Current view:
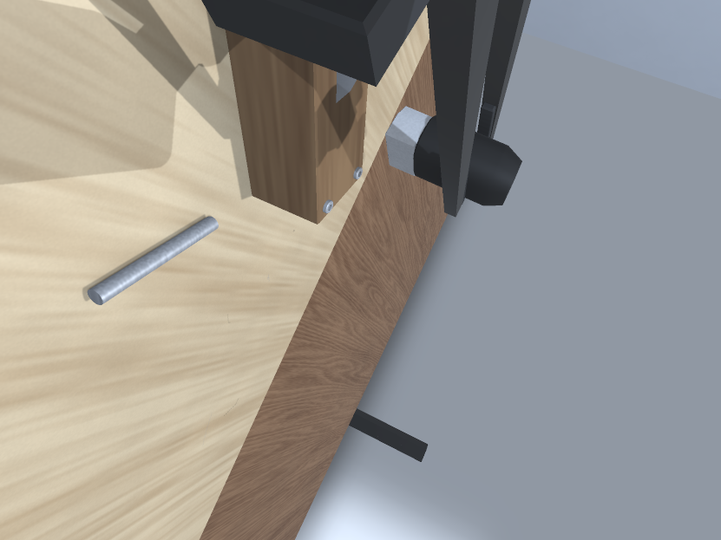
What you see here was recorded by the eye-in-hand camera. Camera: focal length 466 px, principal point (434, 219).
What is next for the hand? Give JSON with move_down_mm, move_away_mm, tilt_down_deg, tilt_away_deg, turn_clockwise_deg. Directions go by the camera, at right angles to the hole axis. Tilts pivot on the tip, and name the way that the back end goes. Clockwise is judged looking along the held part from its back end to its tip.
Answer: {"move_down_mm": -15.6, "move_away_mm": -12.1, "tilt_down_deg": -2, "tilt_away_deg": -1, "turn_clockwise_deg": 24}
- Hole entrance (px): (349, 63)
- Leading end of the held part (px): (396, 134)
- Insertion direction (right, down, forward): [-0.91, -0.38, 0.16]
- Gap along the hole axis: 18.4 mm
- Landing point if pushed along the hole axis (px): (348, 115)
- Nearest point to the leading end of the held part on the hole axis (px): (401, 83)
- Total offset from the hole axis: 19.7 mm
